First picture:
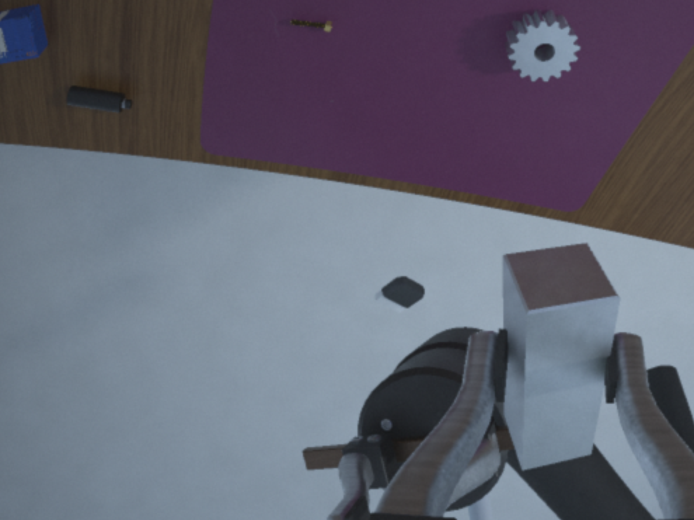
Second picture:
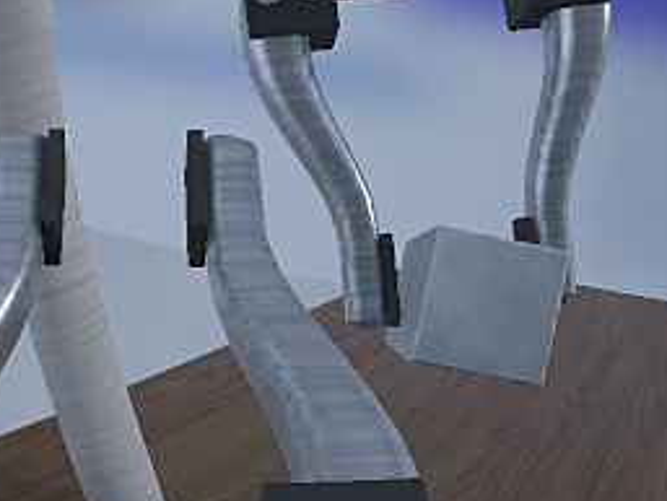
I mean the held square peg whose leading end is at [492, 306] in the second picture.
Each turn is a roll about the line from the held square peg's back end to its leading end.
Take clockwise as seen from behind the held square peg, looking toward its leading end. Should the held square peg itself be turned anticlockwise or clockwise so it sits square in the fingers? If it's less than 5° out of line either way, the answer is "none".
Clockwise

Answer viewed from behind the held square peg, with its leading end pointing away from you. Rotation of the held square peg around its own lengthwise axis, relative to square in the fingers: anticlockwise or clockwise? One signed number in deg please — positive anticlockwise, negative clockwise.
18.0

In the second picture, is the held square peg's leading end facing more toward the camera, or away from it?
Toward

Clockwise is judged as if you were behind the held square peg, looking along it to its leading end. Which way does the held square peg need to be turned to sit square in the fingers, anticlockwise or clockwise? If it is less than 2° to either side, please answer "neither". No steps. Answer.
Clockwise

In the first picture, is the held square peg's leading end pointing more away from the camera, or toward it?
Away
